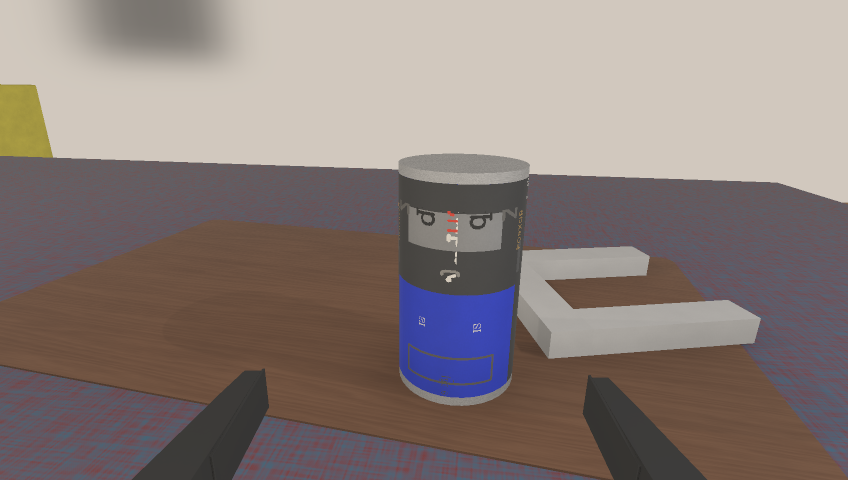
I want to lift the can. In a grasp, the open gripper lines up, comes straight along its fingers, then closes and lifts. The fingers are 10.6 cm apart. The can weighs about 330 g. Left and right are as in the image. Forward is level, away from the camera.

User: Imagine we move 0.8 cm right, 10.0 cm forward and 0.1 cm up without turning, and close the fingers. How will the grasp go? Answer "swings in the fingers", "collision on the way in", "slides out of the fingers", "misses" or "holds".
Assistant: holds

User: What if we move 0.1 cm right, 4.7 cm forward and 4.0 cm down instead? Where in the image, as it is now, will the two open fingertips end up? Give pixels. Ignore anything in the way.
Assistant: [311, 397] and [542, 402]

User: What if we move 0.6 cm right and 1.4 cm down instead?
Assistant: [289, 423] and [598, 429]

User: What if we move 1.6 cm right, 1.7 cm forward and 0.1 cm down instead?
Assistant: [326, 363] and [613, 369]

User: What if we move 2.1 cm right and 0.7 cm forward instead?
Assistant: [335, 375] and [639, 381]

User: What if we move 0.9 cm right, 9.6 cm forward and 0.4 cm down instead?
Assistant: [343, 283] and [540, 286]

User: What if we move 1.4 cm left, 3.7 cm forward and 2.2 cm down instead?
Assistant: [267, 377] and [516, 383]
